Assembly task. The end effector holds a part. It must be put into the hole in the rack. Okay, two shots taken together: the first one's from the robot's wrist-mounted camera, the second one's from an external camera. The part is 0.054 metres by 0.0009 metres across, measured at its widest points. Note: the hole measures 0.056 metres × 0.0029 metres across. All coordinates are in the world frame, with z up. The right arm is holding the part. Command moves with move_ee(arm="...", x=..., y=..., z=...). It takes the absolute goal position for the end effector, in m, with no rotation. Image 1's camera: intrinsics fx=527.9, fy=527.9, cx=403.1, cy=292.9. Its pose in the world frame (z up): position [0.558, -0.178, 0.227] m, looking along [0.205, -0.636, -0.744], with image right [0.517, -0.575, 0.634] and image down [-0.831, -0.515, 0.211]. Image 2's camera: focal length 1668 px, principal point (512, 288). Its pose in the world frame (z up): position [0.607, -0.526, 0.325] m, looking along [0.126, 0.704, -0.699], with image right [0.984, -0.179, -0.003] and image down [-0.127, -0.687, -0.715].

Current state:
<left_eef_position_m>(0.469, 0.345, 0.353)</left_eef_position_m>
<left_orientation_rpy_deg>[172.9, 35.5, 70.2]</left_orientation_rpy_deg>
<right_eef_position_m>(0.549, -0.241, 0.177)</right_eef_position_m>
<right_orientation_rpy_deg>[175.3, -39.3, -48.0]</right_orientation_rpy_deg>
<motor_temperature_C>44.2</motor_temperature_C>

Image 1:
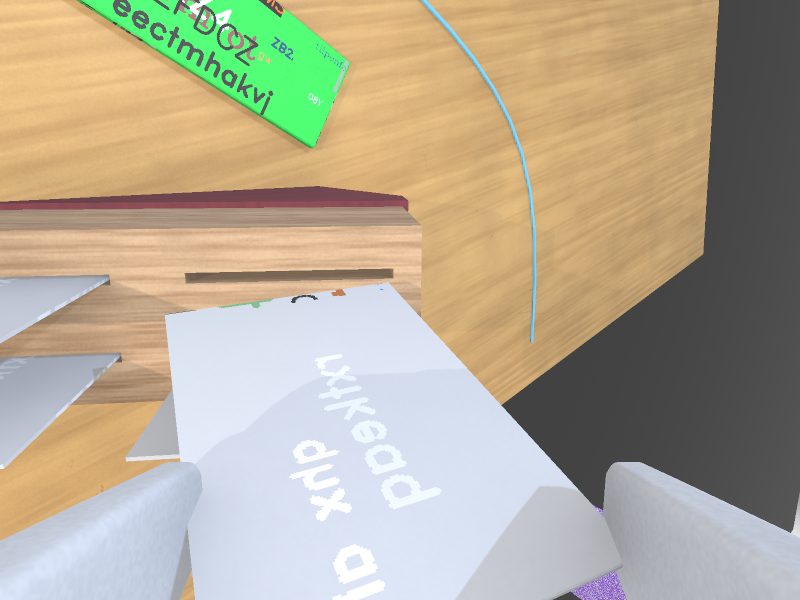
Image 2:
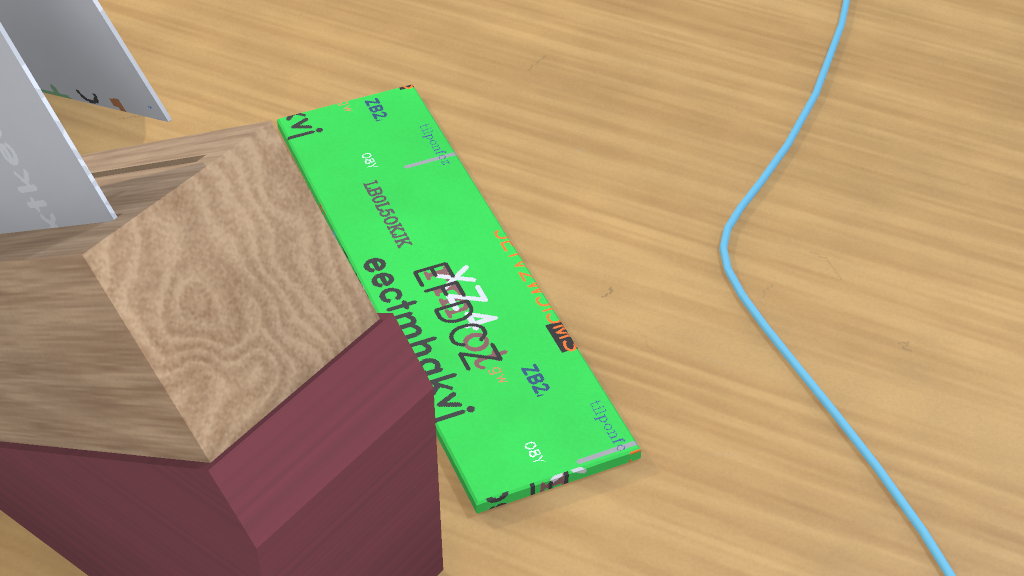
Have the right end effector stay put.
move_ee(arm="right", x=0.549, y=-0.241, z=0.177)
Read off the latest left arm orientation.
[172.9, 35.5, 70.2]
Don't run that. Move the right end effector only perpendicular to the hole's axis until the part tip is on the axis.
move_ee(arm="right", x=0.550, y=-0.240, z=0.177)
